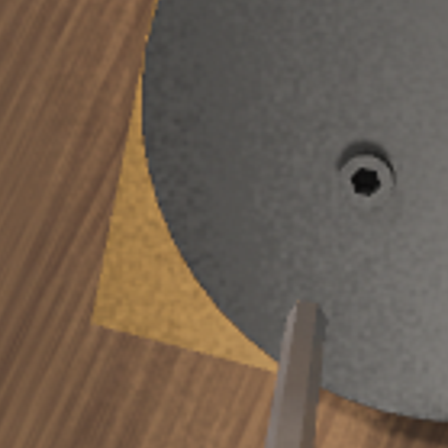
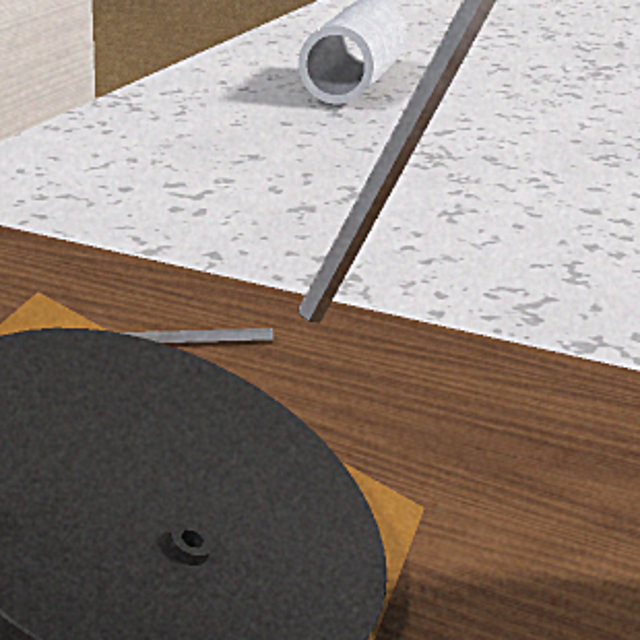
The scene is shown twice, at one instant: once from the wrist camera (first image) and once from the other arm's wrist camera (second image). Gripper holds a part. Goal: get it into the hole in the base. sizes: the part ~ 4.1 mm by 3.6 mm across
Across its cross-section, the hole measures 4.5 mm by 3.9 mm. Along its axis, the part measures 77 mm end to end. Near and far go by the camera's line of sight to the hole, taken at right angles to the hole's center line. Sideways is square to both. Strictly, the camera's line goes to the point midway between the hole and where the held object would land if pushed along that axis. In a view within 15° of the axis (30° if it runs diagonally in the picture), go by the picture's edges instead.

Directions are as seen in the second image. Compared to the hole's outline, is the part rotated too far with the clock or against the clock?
against

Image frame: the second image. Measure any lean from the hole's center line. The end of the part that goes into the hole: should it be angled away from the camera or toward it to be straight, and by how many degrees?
Away from the camera, 7°

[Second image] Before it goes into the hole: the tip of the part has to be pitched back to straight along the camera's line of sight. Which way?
Away from the lens
